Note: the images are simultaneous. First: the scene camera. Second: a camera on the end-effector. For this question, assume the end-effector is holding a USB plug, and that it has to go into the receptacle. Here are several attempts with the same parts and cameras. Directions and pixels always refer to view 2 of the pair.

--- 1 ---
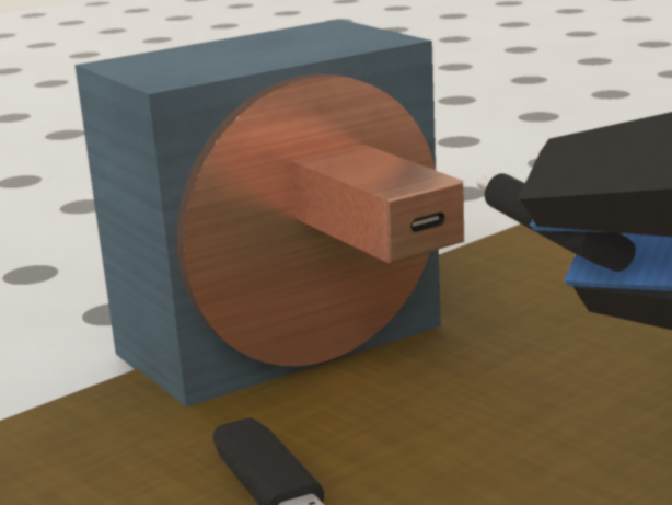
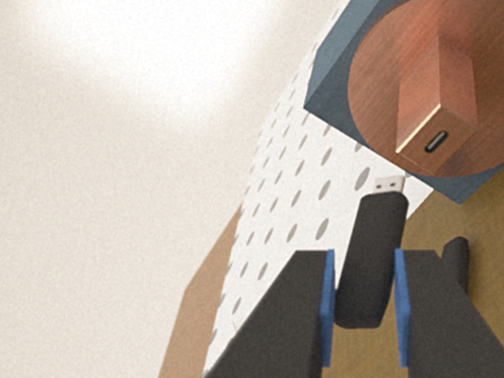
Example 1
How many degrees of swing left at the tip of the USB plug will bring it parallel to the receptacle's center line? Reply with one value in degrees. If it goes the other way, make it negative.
8
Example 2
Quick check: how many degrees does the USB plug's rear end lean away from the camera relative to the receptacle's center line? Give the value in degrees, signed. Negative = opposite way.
8
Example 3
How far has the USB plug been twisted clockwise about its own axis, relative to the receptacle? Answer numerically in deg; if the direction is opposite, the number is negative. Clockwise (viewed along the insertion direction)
33
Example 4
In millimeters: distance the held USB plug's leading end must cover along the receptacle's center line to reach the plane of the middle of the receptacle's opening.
24.4 mm

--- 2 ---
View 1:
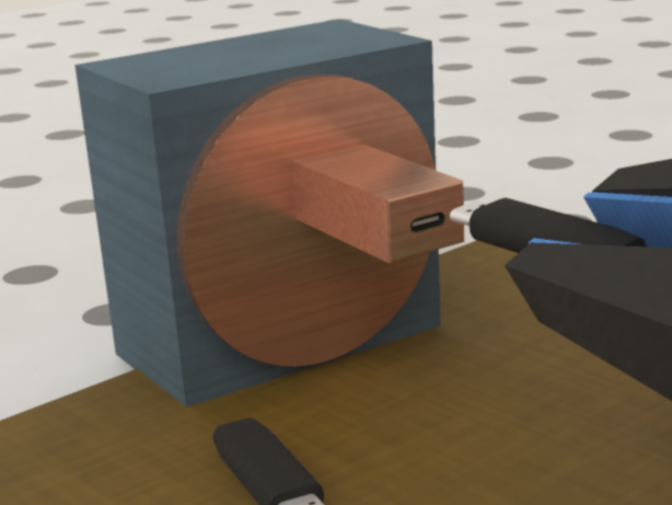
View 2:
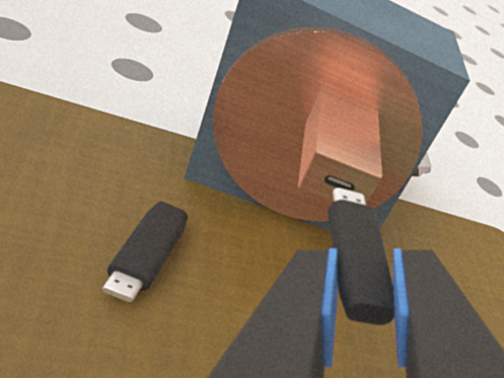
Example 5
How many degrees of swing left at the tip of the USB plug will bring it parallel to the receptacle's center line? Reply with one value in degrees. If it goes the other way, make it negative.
-7
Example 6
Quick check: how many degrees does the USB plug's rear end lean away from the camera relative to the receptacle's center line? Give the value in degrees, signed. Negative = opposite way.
3
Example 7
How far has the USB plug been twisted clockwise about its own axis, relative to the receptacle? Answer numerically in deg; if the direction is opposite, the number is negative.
-3
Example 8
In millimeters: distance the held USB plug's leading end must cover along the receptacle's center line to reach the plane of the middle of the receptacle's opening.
12.2 mm
